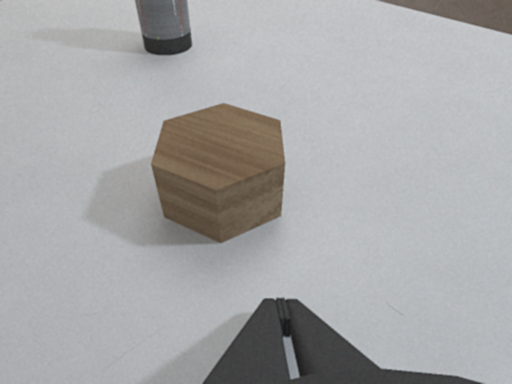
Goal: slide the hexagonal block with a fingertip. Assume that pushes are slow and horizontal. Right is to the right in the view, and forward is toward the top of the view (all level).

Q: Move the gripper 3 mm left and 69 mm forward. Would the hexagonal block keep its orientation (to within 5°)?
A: No

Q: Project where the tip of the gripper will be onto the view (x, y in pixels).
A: (269, 190)

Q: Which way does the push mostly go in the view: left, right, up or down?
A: up
